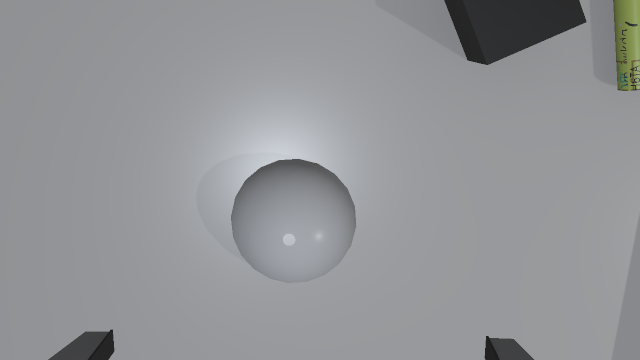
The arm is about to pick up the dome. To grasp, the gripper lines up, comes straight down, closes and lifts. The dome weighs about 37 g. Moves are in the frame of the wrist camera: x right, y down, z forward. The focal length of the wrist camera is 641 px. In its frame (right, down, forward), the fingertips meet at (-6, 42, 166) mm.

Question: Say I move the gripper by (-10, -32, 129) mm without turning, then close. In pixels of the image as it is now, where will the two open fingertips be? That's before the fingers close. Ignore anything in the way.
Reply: (181, 200) and (389, 202)

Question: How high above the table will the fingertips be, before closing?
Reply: 22 mm

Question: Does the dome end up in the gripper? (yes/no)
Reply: no

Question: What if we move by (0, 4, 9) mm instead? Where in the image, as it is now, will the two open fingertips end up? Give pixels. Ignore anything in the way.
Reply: (124, 348) and (476, 354)

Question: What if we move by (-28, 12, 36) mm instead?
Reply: (61, 349) and (365, 354)

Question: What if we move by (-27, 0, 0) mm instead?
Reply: (10, 340) and (380, 346)

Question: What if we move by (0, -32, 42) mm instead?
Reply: (155, 211) and (451, 214)

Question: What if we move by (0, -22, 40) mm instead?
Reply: (153, 240) and (453, 244)
